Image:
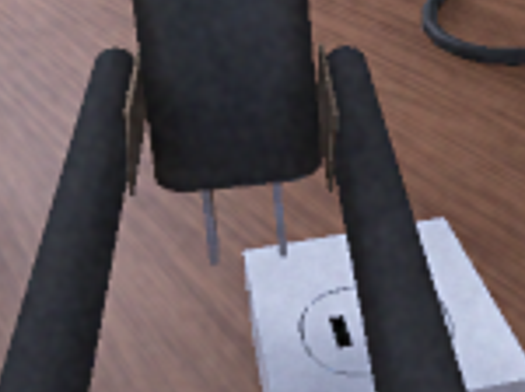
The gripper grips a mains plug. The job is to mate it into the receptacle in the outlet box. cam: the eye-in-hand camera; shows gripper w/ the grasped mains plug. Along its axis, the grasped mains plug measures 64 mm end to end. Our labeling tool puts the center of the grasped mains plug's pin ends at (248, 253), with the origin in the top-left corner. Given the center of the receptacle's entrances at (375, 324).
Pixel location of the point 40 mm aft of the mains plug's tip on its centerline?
(226, 45)
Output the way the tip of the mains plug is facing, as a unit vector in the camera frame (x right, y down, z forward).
[0.09, 0.98, 0.19]
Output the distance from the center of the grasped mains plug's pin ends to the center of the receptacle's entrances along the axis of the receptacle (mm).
9 mm
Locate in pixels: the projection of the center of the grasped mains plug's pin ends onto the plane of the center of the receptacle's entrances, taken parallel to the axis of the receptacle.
(253, 292)
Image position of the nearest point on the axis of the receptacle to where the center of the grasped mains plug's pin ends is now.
(373, 284)
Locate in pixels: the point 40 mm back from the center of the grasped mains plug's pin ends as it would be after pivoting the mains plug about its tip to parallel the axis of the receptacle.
(227, 57)
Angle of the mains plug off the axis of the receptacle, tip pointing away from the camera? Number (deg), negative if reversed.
-9
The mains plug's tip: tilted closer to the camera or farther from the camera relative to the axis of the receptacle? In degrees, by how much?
closer, 9 deg
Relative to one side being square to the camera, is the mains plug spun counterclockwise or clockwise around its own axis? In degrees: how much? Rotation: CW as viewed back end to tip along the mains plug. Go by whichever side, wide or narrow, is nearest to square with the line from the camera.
clockwise, 3 deg
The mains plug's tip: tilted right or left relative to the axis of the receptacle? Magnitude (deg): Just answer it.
right, 1 deg
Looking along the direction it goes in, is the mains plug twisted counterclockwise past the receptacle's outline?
No.
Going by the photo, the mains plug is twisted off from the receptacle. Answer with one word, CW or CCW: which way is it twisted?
CW
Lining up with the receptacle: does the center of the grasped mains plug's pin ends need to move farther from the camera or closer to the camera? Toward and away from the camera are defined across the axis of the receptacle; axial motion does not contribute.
closer
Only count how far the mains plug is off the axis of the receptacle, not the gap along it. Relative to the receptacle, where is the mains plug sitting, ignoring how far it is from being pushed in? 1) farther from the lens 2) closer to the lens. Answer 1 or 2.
1
